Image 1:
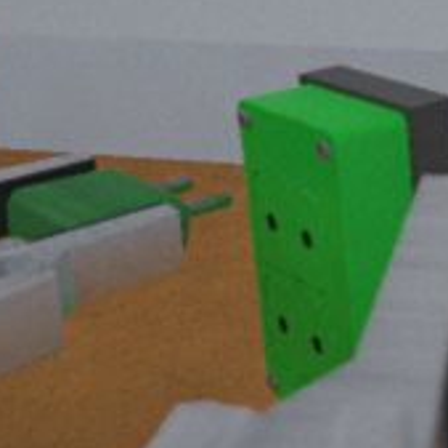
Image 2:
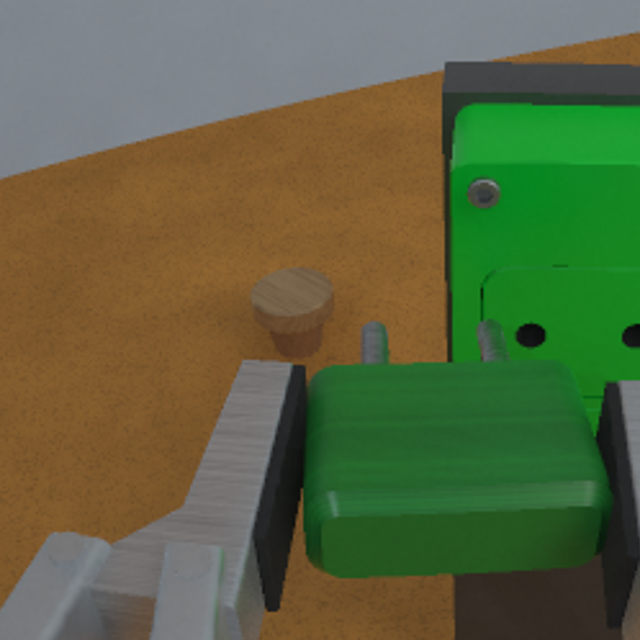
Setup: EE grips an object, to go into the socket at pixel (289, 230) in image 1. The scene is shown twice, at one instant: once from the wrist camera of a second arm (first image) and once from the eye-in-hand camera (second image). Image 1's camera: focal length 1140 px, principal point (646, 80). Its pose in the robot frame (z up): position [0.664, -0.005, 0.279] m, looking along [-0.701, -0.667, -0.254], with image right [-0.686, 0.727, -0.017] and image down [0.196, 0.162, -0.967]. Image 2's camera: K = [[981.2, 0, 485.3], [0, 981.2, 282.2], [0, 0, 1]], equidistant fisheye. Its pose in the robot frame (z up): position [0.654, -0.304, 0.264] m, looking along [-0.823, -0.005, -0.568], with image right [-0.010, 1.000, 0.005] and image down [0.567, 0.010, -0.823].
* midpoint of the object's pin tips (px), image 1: (209, 190)
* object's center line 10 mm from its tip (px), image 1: (178, 198)
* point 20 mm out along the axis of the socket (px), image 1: (222, 252)
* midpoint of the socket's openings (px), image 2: (584, 336)
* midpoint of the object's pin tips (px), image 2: (431, 329)
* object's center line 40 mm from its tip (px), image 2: (455, 498)
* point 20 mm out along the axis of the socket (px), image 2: (592, 411)
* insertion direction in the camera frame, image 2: [0.01, -0.57, 0.82]
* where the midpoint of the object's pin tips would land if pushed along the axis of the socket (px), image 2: (434, 296)
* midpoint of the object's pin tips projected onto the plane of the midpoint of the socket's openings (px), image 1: (240, 181)
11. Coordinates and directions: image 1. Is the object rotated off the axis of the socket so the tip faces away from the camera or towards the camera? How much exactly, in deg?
away, 8 degrees
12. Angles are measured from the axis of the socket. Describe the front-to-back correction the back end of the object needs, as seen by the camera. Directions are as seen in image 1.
Leaning away from the camera
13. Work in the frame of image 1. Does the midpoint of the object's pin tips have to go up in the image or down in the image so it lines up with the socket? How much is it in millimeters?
down, 17.5 mm
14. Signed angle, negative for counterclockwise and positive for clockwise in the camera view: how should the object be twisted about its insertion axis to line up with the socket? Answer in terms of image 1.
-3°
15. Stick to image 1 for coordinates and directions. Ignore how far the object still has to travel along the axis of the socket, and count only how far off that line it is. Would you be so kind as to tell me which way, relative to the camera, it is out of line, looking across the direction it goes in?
Away from the camera
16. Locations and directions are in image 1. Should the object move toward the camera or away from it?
toward
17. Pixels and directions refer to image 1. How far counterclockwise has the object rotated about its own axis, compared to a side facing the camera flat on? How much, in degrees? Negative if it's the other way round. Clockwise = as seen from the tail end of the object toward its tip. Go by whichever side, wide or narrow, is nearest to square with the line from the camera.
-23
